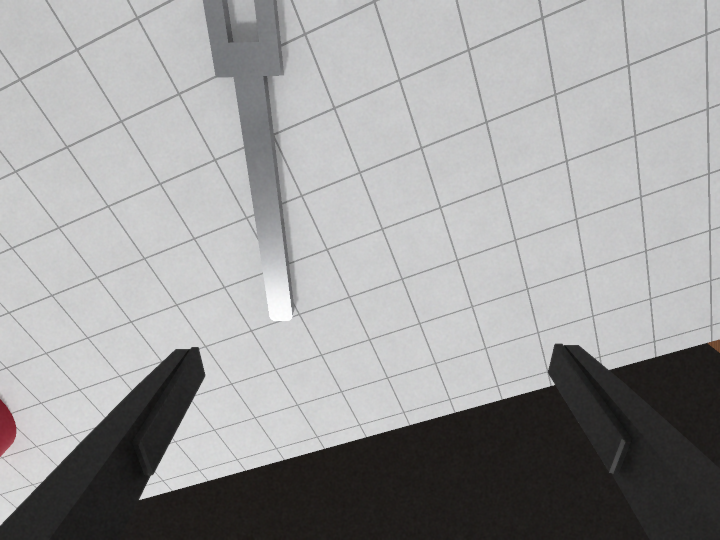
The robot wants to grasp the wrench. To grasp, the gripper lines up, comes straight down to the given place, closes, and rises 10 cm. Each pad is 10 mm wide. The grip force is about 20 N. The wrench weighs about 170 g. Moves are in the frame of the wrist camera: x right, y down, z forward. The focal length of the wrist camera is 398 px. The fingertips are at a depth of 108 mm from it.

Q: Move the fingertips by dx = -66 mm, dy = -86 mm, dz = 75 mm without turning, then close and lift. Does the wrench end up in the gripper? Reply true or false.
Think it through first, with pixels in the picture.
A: Open fingertips: [123, 136] and [327, 132]
Their height above the table: 22 mm
Way in: clear.
Between the pads: nothing. They close 14 mm short of it.
Answer: false
